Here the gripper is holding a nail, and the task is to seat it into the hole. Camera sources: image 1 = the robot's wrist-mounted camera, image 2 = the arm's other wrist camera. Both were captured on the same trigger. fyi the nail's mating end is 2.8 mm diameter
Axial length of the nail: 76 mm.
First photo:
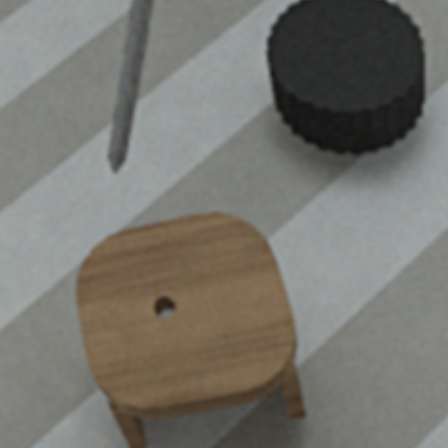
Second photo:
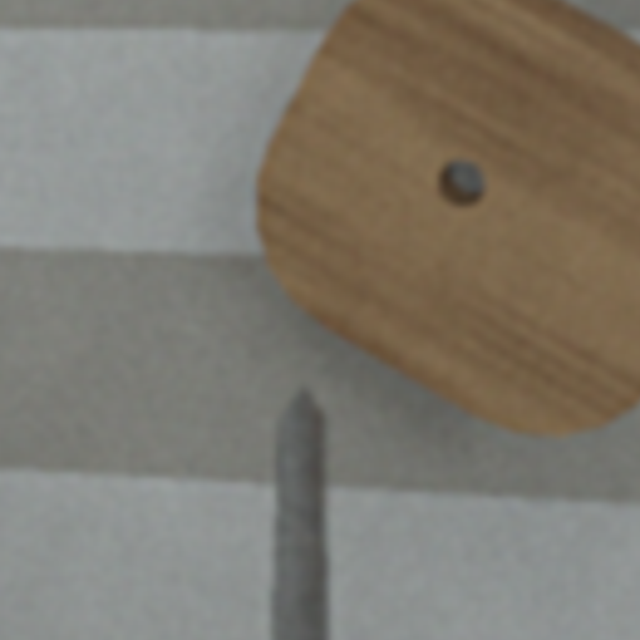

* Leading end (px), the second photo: (302, 390)

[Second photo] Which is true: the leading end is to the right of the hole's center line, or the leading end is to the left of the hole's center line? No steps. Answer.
Left

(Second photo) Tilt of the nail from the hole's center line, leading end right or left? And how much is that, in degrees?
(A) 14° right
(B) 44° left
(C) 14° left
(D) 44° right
C

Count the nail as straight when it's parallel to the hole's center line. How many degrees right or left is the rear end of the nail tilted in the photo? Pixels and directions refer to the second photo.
14° right.
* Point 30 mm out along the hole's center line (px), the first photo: (134, 223)
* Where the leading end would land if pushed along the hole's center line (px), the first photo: (165, 316)
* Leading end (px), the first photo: (114, 173)
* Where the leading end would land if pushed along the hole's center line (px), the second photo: (450, 200)

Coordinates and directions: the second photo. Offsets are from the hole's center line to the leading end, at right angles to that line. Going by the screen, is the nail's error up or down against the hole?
The error is down on the screen.

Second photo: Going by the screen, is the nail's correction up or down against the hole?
The correction is up on the screen.
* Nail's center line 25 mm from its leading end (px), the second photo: (300, 632)
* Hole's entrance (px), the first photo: (164, 307)
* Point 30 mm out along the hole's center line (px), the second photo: (382, 284)
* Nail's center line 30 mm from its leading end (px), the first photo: (135, 44)

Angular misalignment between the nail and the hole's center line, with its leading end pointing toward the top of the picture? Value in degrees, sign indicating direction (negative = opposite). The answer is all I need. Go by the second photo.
+8
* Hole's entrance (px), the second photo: (461, 183)
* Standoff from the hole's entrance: 48 mm
